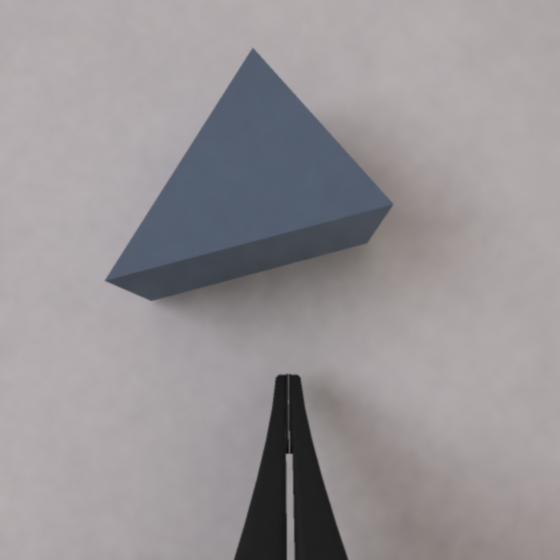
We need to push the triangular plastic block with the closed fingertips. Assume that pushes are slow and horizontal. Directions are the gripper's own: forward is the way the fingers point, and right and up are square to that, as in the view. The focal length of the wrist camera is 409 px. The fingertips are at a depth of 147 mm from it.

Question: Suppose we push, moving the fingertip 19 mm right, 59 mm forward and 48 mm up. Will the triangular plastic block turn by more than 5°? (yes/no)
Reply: yes
